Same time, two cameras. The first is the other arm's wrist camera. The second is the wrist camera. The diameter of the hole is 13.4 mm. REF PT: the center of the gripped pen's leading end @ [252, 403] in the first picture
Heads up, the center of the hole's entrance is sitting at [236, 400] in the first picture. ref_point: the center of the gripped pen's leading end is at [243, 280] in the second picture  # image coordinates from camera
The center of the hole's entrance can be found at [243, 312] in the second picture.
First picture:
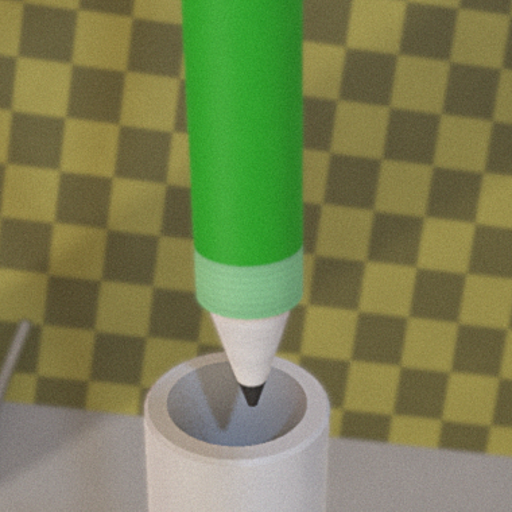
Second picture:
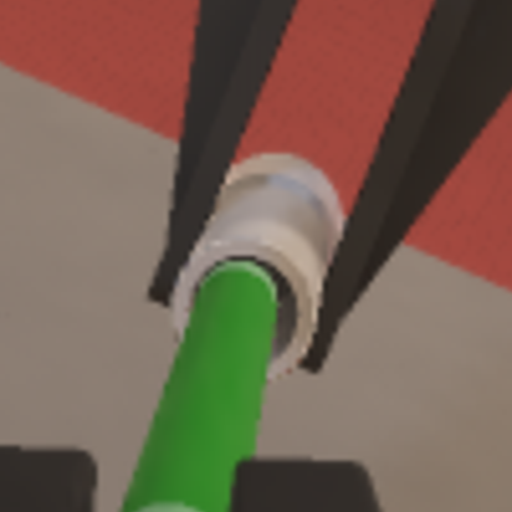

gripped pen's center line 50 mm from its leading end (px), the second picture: [214, 391]

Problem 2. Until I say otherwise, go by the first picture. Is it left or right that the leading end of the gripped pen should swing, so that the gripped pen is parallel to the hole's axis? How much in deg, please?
left, 1 deg
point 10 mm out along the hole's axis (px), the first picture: [236, 309]
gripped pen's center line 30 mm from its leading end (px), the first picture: [244, 83]

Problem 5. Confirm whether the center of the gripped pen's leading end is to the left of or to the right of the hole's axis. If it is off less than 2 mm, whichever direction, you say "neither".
neither

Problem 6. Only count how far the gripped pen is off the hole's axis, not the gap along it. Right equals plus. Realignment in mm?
-1 mm
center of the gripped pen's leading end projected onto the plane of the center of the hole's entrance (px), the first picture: [252, 427]

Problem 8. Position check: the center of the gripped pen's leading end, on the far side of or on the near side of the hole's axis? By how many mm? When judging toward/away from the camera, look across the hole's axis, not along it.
near side, 4 mm

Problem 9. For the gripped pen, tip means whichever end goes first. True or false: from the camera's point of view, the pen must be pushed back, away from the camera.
True
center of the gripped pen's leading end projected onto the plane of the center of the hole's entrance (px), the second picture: [244, 276]
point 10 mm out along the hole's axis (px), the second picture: [236, 331]

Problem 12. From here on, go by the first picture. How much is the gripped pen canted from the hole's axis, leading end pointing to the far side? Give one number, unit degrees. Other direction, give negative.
0

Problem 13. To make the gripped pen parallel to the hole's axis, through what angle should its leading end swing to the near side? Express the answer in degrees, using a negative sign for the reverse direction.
0

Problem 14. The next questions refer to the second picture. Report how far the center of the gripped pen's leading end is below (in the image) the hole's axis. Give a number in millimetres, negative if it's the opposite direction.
-4

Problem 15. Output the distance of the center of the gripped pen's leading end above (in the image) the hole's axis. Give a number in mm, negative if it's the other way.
4
